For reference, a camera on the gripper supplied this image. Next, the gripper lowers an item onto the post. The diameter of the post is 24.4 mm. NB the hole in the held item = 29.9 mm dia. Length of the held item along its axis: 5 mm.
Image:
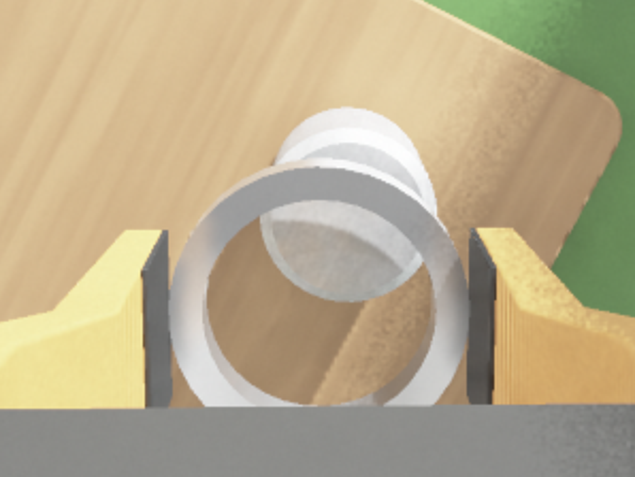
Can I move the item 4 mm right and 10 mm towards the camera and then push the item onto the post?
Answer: No. Swing the item's rear end 2.5° towards the camera, pivoting on its leading end. Then make that move, and guide it straight on.
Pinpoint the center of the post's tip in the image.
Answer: [348, 218]
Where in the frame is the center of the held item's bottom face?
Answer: [319, 299]
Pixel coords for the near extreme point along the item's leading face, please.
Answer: [323, 158]
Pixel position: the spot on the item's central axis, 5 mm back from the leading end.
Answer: [319, 313]
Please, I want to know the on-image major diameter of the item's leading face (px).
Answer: 290
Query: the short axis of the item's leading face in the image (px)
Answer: 276
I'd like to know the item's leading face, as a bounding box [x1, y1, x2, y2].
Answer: [174, 158, 462, 435]
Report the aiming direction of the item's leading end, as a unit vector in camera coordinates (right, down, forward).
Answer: [-0.02, -0.15, 0.99]
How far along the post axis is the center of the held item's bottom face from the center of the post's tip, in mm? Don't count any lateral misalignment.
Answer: Can't tell exactly from nearly end-on: probably 1 to 16 mm. A look from the side would help.
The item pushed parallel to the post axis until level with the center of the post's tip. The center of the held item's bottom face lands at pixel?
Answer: [320, 289]
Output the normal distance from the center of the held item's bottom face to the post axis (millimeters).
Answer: 11
